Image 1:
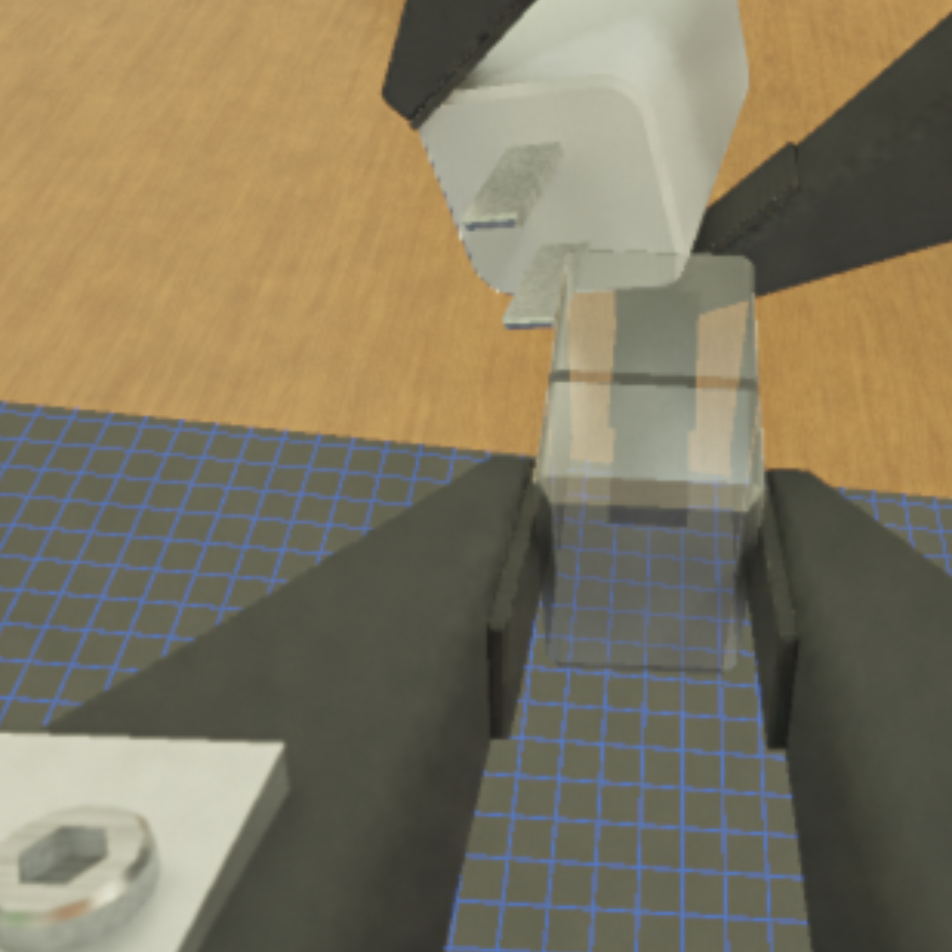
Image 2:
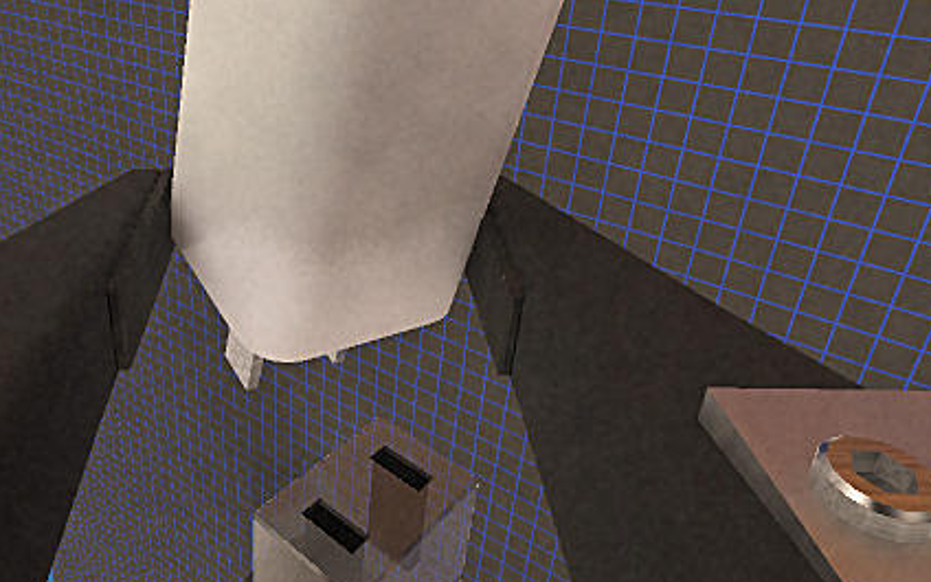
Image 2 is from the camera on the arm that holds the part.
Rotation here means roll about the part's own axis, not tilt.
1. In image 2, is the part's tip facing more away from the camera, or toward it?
away
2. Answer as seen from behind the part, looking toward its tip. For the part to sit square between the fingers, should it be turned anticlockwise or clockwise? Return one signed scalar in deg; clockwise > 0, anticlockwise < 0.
31.2
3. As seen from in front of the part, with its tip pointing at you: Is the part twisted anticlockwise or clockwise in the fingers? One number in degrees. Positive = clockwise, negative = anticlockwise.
31.2
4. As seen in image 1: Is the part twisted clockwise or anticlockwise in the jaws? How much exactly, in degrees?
31.2 degrees clockwise
